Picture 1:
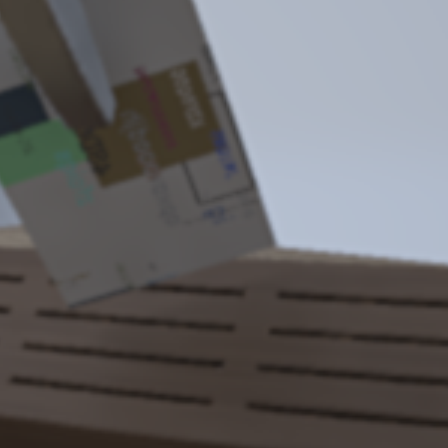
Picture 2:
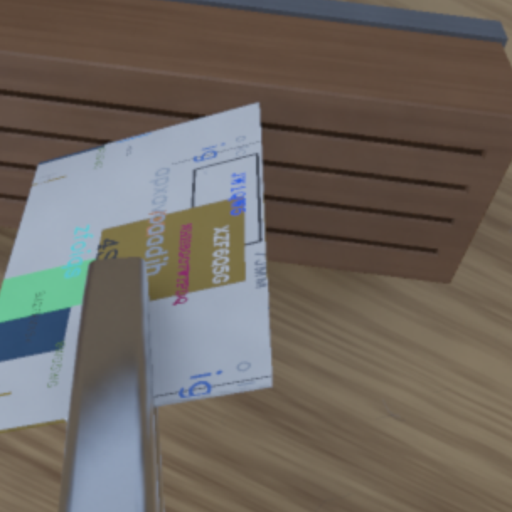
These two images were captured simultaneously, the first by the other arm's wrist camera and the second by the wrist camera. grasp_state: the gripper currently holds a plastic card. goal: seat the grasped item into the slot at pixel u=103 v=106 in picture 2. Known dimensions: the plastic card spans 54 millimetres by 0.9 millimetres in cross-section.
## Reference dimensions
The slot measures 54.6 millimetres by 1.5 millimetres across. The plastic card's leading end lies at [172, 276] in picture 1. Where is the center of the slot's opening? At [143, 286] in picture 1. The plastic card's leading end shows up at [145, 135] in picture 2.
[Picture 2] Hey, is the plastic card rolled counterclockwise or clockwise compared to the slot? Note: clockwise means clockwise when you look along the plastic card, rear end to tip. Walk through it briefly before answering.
Across its tip, its midline runs from [45, 162] to [253, 105]
Matched to the slot, that would run from [36, 121] to [254, 149]
So it's rolled about 25° counterclockwise
Final answer: counterclockwise
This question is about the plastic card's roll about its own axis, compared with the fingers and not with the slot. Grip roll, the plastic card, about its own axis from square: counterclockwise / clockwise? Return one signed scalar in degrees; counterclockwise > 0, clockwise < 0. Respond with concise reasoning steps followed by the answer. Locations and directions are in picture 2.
Across its tip, its midline runs from [45, 162] to [253, 105]
Square in the fingers, that would run from [37, 138] to [256, 131]
So it's rolled about 15° counterclockwise
Final answer: +15
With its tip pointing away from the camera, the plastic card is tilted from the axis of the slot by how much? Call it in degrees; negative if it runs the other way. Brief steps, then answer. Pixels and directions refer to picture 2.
If it were straight, the plastic card would be seen about 34° from end-on
It's seen about 31° from end-on
Its rear end leans 34 - 31 = 3° closer to the camera, so its tip points farther from the camera
Final answer: +3
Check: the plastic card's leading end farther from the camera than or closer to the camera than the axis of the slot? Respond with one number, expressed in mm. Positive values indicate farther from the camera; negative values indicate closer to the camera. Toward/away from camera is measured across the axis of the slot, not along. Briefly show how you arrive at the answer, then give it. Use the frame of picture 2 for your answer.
Picture 2: tip at [145, 135], slot at [103, 106]
Picture 1: tip at [172, 276], slot at [143, 286]
Let g be the gap along the axis, d the offset away from picture 2's camera, and s the offset to the right in picture 2
s ≈ 10.8 mm
In picture 2 it looks 4.3 mm out along the axis: 0.53 g + 0.84 d - 0.04 s = 4.3
In picture 1 it looks -1.2 mm out along the axis: 0.66 g - 0.55 d - 0.5 s = -1.2
Solving: g = 7.2 mm, d = 1.1 mm
Final answer: +1.1
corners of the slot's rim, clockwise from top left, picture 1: [54, 278], [241, 289], [240, 294], [52, 283]
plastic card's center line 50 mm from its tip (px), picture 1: [106, 130]
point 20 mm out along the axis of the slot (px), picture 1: [118, 237]
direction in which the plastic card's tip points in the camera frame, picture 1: [0.38, 0.66, 0.65]
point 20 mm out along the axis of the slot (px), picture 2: [93, 155]
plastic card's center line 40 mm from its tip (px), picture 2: [130, 239]
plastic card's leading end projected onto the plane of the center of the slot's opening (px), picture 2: [147, 118]
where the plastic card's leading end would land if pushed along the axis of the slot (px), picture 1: [180, 293]
